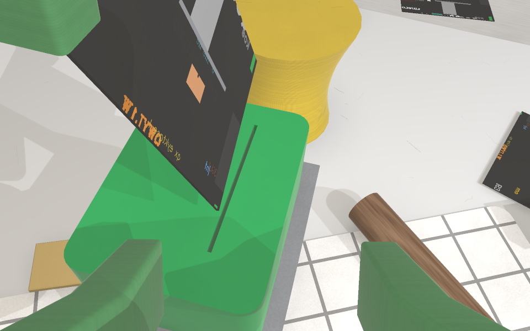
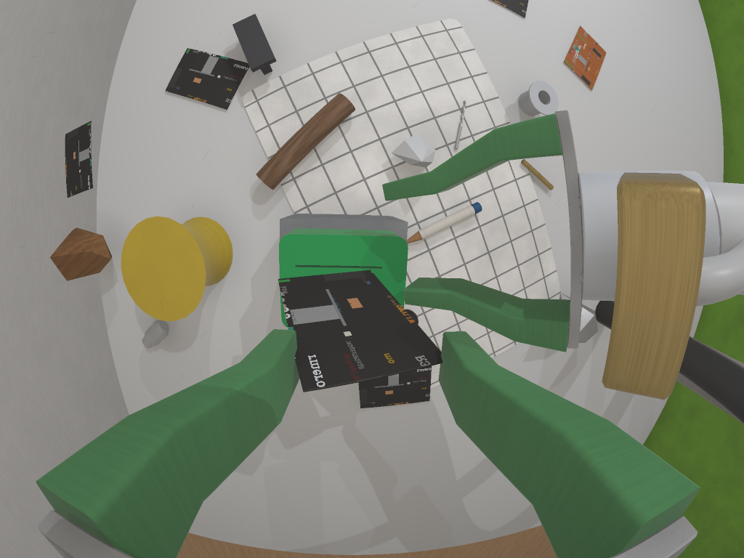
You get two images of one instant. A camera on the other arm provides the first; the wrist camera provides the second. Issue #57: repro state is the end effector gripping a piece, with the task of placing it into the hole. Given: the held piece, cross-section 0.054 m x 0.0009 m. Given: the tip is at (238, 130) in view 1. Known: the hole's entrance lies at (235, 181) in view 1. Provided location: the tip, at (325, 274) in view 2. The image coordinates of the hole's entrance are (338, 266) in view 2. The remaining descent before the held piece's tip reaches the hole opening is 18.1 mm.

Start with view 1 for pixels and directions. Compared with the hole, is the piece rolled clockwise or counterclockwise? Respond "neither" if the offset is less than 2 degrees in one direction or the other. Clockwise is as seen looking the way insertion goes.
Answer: neither

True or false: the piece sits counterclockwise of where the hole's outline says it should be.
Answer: True.

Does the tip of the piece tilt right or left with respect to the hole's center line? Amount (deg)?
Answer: right, 14 degrees

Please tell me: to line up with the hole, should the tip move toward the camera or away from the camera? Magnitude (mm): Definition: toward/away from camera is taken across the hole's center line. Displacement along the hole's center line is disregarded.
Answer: toward, 7.1 mm

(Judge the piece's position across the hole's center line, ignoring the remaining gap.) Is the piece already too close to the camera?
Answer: No

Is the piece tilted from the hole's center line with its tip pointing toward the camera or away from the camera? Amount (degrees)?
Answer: away, 12 degrees
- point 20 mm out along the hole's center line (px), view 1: (233, 144)
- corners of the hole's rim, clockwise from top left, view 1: (253, 126), (257, 127), (212, 249), (208, 248)
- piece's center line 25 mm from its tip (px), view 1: (214, 86)
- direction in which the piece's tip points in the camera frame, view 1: [0.20, 0.41, 0.89]
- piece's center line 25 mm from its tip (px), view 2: (336, 295)
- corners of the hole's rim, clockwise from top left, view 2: (296, 265), (380, 266), (380, 268), (296, 267)
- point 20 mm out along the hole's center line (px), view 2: (338, 274)
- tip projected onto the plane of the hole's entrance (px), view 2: (327, 267)
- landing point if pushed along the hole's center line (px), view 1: (238, 165)

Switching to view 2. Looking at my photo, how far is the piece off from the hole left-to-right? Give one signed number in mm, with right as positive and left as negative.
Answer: -7.2 mm

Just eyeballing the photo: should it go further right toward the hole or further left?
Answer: It should go further right.
